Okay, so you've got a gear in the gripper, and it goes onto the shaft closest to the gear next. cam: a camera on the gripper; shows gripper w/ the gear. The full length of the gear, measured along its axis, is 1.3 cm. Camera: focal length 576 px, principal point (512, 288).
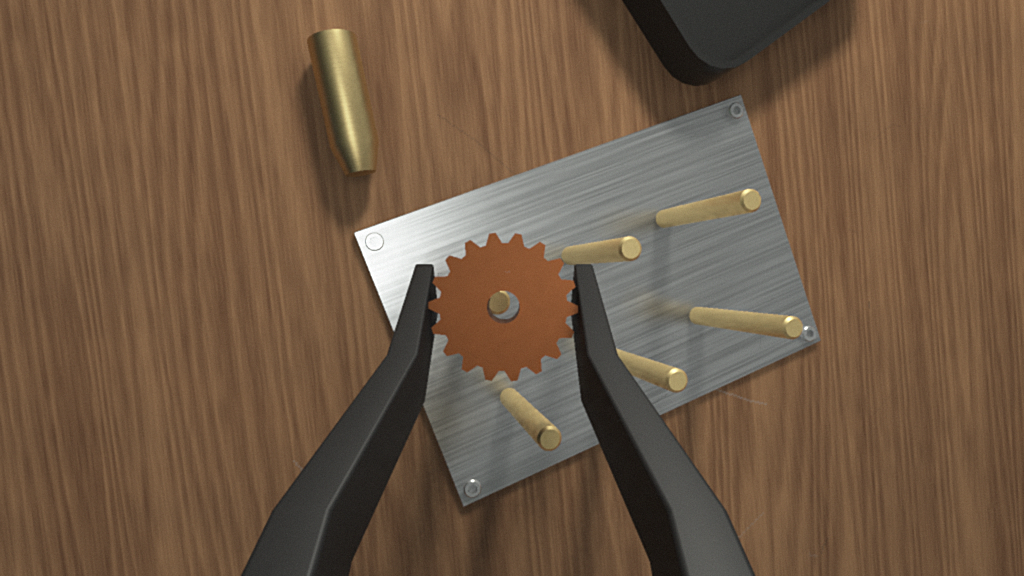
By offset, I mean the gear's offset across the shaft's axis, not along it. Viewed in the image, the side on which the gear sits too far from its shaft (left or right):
Left

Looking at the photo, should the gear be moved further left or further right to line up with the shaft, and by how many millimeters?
Further right, 0.9 mm

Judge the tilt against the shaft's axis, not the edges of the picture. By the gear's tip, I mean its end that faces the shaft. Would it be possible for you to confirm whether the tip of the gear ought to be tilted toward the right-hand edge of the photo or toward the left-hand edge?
It ought to be tilted toward the left-hand edge.

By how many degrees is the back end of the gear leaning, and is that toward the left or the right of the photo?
12°, toward the left.
